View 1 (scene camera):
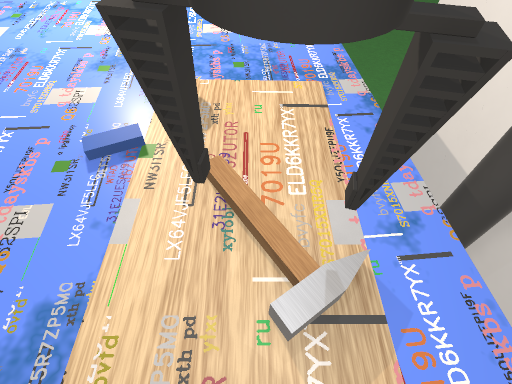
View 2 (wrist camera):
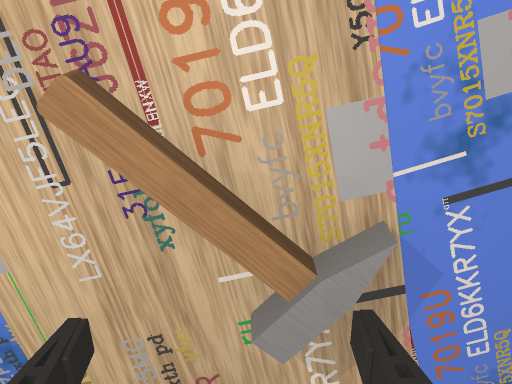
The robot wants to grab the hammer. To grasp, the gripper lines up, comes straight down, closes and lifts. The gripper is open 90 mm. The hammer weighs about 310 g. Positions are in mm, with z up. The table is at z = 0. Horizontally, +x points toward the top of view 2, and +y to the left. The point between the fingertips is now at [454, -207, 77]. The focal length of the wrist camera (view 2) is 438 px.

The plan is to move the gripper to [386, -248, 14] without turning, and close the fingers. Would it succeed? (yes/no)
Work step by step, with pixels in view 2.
Open fingertips: [224, 350] and [389, 345]
Their height above the table: 14 mm
Way in: clear.
The fingers overlap it by 9 mm from their tips.
They only catch its edge, so the first finger pushes it aside.
Answer: no

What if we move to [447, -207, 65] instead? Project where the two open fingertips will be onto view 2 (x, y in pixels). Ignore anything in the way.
[104, 325] and [342, 318]

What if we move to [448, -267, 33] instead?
[260, 273] and [460, 268]
